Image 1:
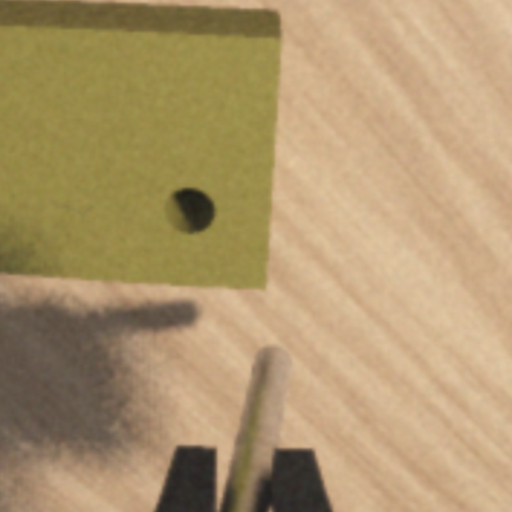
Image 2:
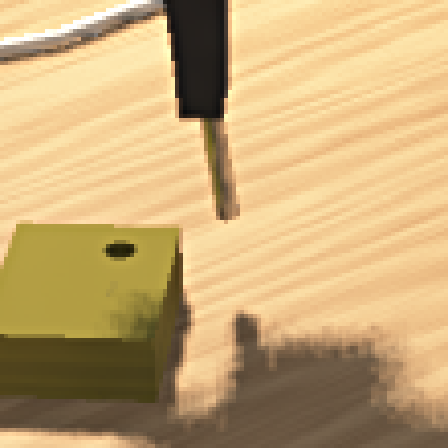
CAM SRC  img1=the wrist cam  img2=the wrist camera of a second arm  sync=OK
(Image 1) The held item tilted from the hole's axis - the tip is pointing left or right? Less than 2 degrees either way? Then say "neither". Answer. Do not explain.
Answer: right

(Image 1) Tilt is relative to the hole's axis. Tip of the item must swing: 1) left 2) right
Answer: 1

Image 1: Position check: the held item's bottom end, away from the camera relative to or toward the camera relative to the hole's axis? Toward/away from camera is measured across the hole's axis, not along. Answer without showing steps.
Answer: away

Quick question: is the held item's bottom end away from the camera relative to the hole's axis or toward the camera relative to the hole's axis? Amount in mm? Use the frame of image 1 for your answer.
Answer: away, 16.8 mm

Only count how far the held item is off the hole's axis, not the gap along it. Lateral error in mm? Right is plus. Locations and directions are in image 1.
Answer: 9.5 mm

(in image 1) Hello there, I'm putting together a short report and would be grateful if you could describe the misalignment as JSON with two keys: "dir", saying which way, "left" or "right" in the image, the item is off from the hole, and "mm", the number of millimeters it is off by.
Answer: {"dir": "right", "mm": 9.5}

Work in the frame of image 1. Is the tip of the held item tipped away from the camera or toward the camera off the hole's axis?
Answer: away

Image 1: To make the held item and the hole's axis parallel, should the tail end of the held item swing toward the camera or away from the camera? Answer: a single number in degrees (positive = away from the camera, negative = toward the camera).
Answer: +6
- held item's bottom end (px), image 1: [272, 361]
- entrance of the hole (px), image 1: [189, 211]
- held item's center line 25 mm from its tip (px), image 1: [245, 502]
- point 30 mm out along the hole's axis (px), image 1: [162, 391]
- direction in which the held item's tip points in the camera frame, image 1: [0.08, -0.21, 0.97]
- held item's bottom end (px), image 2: [228, 213]
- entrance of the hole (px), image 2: [120, 250]
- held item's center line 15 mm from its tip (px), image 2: [215, 138]
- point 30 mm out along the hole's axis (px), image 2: [109, 85]
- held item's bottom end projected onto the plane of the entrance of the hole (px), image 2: [228, 225]
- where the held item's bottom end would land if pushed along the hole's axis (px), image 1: [272, 350]

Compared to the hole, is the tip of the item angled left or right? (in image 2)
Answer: Right.

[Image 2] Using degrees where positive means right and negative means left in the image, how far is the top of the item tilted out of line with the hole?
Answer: -7°
